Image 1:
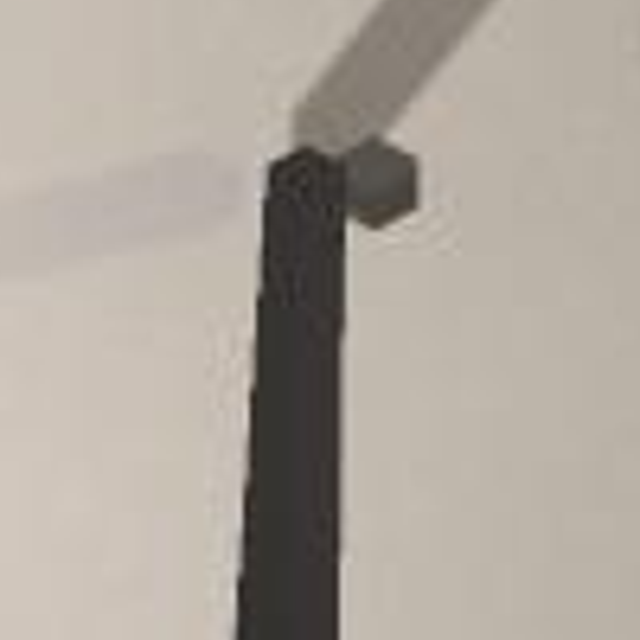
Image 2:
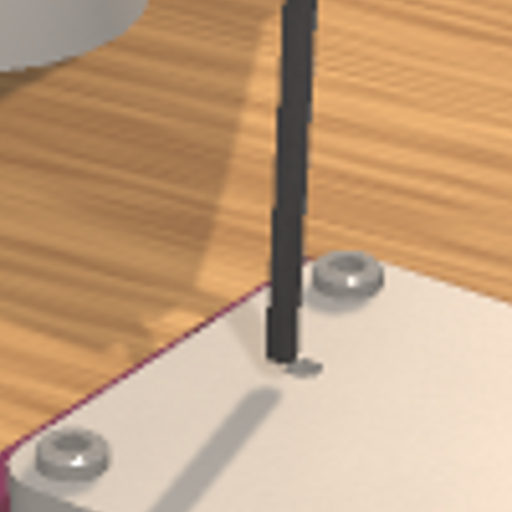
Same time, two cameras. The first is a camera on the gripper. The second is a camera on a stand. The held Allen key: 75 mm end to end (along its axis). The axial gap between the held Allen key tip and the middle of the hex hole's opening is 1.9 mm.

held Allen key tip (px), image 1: [306, 184]
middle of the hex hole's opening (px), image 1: [374, 183]
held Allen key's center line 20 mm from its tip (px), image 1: [296, 431]
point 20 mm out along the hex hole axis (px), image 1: [387, 394]
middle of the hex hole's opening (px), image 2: [303, 368]
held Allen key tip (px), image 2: [281, 357]
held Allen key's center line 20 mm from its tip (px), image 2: [292, 151]
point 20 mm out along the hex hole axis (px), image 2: [307, 158]
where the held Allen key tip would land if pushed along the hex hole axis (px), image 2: [281, 376]
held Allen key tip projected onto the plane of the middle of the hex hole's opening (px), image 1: [306, 166]
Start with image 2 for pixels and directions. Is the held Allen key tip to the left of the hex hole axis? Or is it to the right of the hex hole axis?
left
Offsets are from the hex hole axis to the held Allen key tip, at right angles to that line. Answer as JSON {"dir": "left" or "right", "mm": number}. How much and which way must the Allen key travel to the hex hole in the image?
{"dir": "right", "mm": 2.0}
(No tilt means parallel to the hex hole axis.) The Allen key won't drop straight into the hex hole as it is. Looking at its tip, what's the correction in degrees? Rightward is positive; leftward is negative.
+2°
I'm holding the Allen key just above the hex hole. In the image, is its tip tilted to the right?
No
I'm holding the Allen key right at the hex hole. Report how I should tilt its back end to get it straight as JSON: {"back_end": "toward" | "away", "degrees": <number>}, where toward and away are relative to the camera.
{"back_end": "away", "degrees": 3}
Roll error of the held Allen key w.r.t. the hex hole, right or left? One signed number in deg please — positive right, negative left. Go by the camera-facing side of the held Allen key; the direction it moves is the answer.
0
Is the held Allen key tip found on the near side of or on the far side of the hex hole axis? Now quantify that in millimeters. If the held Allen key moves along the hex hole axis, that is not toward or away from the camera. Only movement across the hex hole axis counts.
1.6 mm to the near side
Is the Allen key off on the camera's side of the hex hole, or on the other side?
the camera's side
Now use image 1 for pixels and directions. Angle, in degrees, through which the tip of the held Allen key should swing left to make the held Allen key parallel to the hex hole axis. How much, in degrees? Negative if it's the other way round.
1
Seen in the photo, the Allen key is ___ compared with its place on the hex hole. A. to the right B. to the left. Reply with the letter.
B
